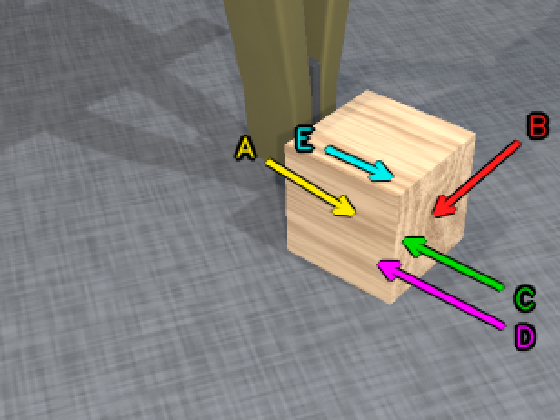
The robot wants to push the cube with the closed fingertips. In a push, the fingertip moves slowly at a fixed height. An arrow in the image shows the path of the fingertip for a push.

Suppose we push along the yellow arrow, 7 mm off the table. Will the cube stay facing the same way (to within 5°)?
Yes.

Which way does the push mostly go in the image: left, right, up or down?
right
